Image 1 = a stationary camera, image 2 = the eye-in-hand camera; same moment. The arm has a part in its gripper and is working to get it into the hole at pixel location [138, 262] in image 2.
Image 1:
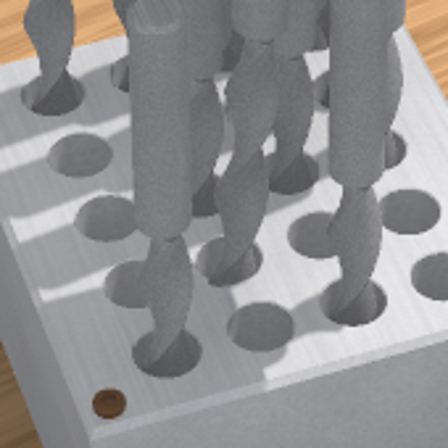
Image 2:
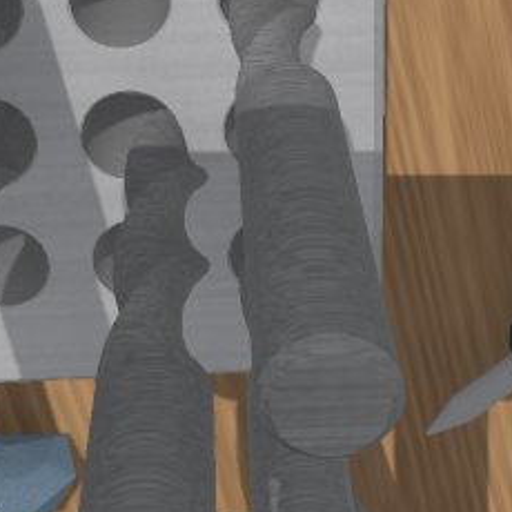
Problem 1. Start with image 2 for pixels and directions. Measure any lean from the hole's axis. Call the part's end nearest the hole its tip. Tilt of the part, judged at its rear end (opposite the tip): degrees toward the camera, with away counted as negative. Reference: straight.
5°

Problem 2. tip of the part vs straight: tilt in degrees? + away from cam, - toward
+5°

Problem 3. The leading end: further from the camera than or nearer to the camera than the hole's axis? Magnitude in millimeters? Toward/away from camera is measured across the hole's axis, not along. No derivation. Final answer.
nearer, 18.2 mm

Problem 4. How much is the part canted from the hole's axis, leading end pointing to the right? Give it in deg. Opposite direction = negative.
0
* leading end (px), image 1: (231, 275)
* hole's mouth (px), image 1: (136, 283)
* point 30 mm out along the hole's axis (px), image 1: (132, 173)
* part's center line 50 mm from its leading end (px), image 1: (252, 85)
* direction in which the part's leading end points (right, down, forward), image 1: [-0.14, 0.78, 0.61]
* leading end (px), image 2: (168, 145)
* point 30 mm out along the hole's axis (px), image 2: (129, 387)
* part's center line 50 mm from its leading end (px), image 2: (158, 317)
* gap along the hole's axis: 0.6 mm
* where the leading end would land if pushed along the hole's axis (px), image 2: (168, 143)
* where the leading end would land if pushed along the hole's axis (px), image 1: (231, 277)
